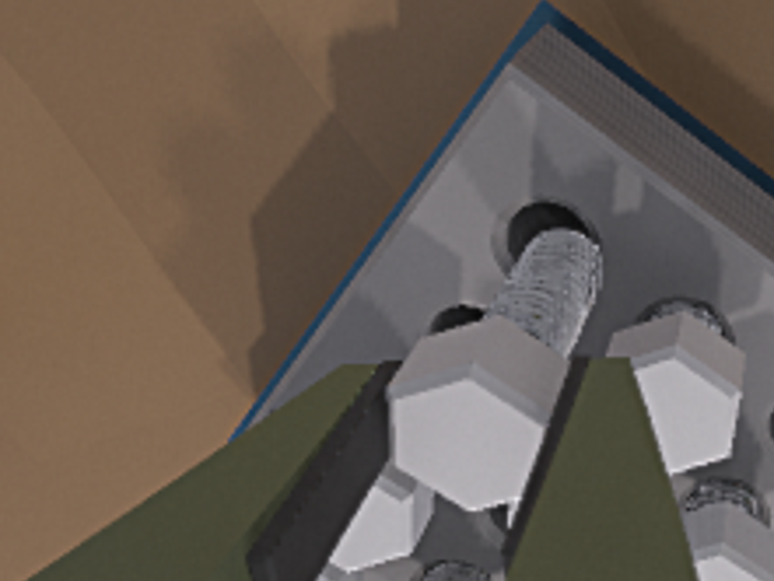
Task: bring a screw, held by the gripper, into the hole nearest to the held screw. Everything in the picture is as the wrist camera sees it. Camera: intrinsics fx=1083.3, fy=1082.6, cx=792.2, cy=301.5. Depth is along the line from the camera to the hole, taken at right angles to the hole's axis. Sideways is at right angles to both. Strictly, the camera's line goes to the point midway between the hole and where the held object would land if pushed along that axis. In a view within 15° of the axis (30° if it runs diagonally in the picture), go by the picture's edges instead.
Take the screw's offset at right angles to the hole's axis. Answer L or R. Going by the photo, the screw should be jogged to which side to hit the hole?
L
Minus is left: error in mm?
3.5 mm
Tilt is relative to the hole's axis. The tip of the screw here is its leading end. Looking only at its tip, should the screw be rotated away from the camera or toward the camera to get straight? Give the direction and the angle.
Away from the camera, 4.8°
